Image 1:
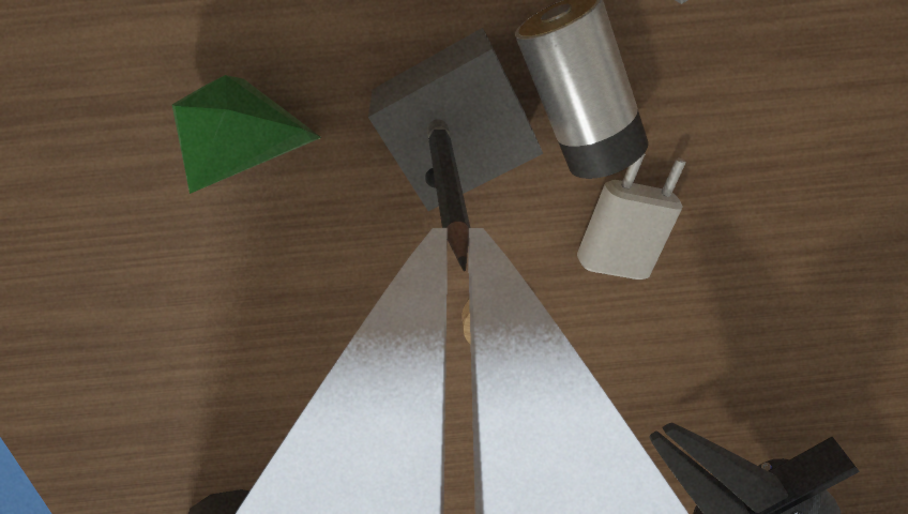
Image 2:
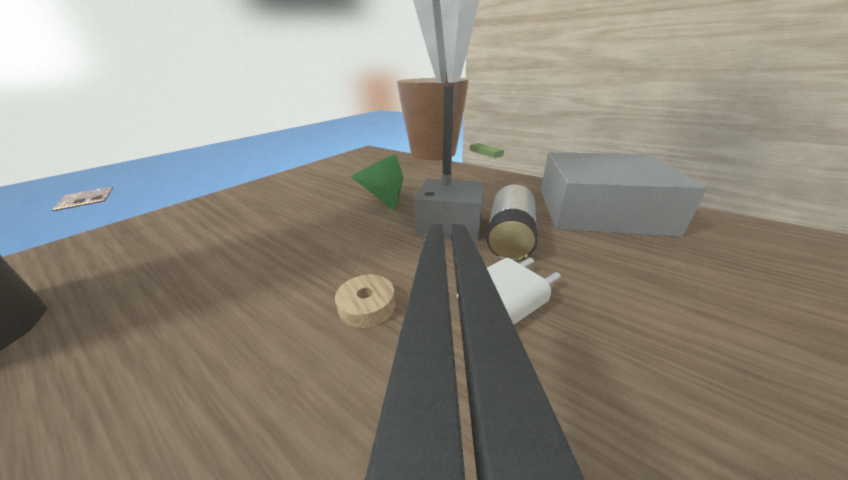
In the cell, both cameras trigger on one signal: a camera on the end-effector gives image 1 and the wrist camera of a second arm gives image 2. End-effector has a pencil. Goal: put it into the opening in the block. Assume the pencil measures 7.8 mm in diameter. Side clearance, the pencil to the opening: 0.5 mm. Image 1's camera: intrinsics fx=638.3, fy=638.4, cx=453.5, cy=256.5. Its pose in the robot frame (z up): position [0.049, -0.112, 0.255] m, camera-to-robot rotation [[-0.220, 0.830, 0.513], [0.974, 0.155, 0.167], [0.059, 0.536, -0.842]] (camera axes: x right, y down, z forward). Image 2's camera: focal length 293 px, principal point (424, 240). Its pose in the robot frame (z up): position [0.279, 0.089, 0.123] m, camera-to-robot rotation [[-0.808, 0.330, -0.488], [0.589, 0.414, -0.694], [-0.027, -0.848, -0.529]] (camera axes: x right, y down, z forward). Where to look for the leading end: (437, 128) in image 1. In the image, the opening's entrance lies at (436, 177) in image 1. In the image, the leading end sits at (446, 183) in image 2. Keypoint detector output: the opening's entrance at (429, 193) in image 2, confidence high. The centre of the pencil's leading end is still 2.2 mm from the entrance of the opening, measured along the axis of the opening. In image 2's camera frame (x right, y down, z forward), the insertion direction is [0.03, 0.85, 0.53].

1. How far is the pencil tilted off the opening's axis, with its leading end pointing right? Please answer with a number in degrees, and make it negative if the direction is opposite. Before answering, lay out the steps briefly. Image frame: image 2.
Leading end at (446, 183)
50 mm back along its center line: (448, 119)
If it were straight, that would be at (447, 118)
The difference has a component of 0.7 px right
At about 1.38 px/mm, that's 0.7 / 1.38 = 0.5 mm
Its tail end leans asin(0.5 / 50) = 1° that way, so its leading end points left
=> -1

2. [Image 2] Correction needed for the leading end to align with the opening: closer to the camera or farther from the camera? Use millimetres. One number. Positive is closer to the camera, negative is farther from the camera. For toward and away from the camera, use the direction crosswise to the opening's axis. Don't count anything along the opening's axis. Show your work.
Image 2: leading end at (446, 183), opening at (429, 193)
Image 1: leading end at (437, 128), opening at (436, 177)
Let g be the gap along the axis, d the offset away from image 2's camera, and s the offset to the right in image 2
s ≈ 13.5 mm
In image 2 it looks 8.0 mm out along the axis: 0.92 g + 0.39 d - 0.01 s = 8.0
In image 1 it looks -17.7 mm out along the axis: 0.43 g - 0.74 d - 0.52 s = -17.7
Solving: g = 2.2 mm, d = 15.7 mm
=> 15.7

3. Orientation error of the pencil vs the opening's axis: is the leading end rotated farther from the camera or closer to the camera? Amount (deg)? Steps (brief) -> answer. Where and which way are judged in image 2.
If it were straight, the pencil would be seen about 69° from end-on
It's seen about 66° from end-on
Its tail end leans 69 - 66 = 3° closer to the camera, so its leading end points farther from the camera
=> farther, 3°

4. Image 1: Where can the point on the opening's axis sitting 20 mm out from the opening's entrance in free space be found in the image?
(438, 201)

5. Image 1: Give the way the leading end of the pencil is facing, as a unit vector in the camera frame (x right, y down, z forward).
[-0.10, -0.56, 0.82]

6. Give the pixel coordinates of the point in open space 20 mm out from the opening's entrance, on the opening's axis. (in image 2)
(429, 168)

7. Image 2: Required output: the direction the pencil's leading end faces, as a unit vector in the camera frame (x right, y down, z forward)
[0.02, 0.82, 0.57]

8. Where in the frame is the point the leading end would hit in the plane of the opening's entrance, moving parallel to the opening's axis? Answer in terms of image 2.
(446, 186)

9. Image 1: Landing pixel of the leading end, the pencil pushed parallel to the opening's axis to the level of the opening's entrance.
(437, 126)
